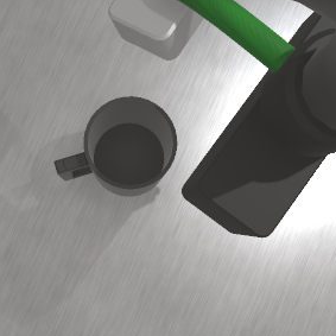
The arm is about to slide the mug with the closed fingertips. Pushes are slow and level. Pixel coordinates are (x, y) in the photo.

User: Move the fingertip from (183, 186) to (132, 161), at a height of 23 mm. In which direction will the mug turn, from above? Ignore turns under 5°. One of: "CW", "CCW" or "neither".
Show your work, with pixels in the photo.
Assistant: In the photo, it goes mostly left.
The center of mass is at (123, 154).
The push's line passes through the center of mass.
Pushing left, through the center of mass, slides it with almost no turn.
Answer: neither
